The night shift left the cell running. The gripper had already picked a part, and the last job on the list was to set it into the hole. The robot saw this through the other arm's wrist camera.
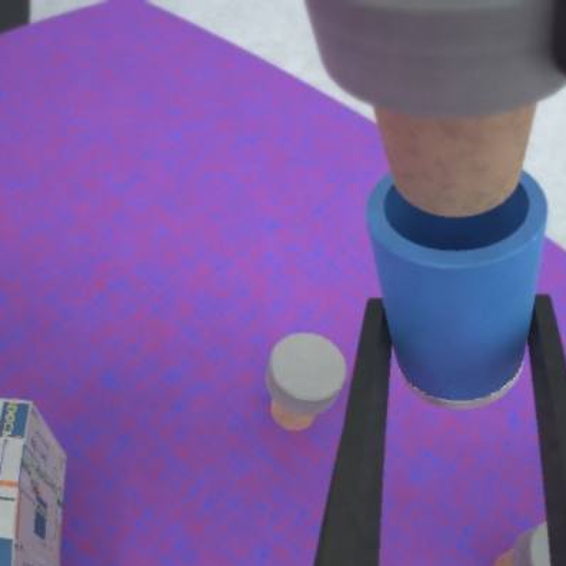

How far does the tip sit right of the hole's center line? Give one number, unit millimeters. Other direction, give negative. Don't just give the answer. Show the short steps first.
Tip at (456, 162), hole at (456, 199)
Gap along the axis ≈ 4.8 mm
Pushed straight in, it lands at (456, 183)
Its miss has a component of 0.6 px right
Scale that way ≈ 5.5 px/mm
Offset = 0.6 / 5.5 = 0.1 mm
Answer: 0.1
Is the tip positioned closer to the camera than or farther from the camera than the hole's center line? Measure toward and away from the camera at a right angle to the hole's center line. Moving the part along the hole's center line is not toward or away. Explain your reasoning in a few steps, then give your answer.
Tip at (456, 162), hole at (456, 199)
Gap along the axis ≈ 4.8 mm
Pushed straight in, it lands at (456, 183)
Its miss has a component of 16.3 px farther from the camera
Scale that way ≈ 3.34 px/mm
Offset = 16.3 / 3.34 = 4.9 mm
Answer: Farther
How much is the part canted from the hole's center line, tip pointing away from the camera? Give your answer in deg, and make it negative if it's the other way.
16
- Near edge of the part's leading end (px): (457, 216)
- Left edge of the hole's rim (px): (383, 202)
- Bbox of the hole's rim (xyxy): [383, 159, 529, 250]
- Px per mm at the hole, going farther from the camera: 3.5
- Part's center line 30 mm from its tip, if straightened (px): (452, 2)
